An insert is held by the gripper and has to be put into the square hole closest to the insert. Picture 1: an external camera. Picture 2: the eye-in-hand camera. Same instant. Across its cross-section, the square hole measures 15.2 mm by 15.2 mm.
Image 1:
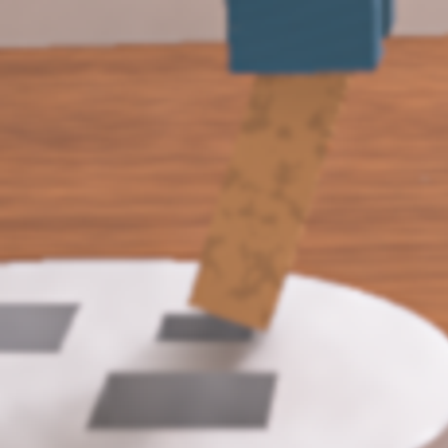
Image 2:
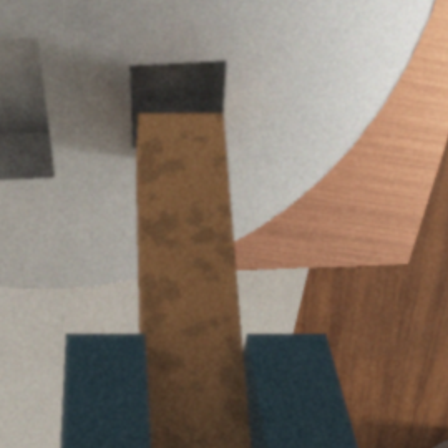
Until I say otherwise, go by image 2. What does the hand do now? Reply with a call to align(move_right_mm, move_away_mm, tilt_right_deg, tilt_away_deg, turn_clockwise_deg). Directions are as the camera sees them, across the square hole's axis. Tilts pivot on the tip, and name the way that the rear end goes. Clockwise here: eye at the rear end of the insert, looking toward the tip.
align(0.6, -4.2, 3, -18, -3)

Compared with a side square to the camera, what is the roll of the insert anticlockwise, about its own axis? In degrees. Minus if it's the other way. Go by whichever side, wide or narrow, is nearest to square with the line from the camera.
-7
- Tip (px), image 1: (232, 306)
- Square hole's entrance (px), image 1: (206, 327)
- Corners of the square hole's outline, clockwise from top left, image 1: (163, 312), (257, 312), (250, 342), (152, 342)
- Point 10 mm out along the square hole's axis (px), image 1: (204, 265)
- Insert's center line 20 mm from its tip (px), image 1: (269, 188)
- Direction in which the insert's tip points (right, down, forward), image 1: [-0.28, 0.90, 0.34]
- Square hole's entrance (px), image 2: (177, 106)
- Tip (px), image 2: (177, 140)
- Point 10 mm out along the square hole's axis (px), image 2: (181, 140)
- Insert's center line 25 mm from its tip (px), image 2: (184, 273)
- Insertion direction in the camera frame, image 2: [0.00, -0.73, 0.68]
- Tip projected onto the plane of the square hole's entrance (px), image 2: (176, 129)
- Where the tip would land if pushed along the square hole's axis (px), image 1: (233, 327)

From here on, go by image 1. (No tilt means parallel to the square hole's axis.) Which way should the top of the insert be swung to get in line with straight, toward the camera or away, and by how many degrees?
Away from the camera, 3°

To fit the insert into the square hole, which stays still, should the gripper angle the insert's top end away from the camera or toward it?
Angle the top end 3 degrees away from the camera.
